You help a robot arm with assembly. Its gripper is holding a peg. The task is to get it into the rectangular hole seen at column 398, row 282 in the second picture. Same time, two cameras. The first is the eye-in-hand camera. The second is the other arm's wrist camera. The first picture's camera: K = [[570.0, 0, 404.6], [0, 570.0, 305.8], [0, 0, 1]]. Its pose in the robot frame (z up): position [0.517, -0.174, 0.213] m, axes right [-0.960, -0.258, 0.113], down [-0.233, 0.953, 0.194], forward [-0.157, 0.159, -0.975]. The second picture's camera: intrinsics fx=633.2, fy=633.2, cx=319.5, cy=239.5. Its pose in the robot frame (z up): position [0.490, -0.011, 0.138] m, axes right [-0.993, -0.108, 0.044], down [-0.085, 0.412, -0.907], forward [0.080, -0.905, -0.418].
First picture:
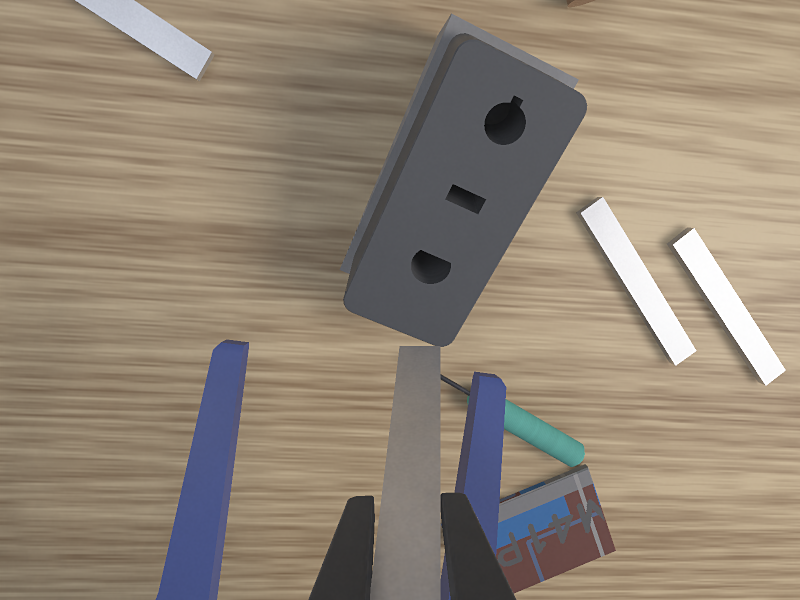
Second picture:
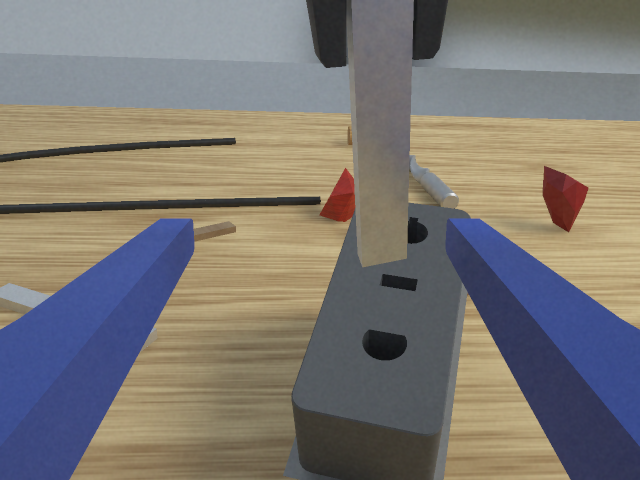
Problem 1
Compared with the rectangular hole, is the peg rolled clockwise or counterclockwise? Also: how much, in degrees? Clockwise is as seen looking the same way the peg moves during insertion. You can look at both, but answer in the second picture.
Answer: Counterclockwise, 26°
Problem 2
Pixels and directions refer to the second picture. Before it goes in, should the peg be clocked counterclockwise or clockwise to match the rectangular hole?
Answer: clockwise
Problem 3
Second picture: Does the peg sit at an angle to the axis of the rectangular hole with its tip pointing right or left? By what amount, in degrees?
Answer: Right, 2°
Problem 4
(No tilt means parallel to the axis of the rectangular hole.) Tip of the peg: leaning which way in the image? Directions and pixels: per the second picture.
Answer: Right
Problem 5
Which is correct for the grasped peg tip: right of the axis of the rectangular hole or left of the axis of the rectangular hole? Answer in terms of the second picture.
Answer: Left
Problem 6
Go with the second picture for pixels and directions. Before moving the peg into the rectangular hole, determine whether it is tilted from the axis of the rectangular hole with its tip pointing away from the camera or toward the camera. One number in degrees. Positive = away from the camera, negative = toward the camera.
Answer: 1
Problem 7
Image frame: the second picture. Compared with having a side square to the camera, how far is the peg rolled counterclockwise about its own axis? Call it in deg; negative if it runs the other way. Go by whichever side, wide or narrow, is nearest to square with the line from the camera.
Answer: 15
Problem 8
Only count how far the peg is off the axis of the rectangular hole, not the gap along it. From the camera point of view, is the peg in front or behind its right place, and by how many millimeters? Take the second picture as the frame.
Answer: In front, 30.1 mm
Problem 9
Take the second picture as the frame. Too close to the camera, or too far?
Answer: Too close.
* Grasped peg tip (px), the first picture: (420, 353)
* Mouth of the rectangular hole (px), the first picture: (465, 199)
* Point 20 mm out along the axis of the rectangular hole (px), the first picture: (471, 222)
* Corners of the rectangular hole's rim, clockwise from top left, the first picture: (452, 183), (486, 199), (478, 214), (444, 199)
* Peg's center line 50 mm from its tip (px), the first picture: (411, 508)
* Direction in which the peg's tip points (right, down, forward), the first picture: [0.06, -0.47, 0.88]
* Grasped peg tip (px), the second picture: (382, 256)
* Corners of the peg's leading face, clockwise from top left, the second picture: (357, 253), (401, 245), (406, 258), (362, 267)
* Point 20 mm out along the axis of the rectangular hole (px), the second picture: (401, 233)
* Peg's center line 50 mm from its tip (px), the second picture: (379, 50)
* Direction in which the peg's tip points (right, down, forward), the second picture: [0.07, 0.73, 0.68]
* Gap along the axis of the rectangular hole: 39.9 mm
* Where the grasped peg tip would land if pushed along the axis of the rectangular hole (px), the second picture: (378, 362)
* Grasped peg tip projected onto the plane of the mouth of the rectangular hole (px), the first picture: (419, 284)
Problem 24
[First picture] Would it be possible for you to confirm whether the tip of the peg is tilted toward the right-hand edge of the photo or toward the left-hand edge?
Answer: It is tilted toward the right-hand edge.
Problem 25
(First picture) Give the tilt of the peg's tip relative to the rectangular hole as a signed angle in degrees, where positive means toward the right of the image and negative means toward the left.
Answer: +2°
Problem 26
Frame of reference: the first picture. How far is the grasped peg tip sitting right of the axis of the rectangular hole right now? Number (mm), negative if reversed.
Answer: -16.3
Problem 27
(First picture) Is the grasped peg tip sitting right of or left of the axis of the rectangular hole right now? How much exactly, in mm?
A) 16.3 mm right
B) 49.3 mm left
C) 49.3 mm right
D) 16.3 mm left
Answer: D
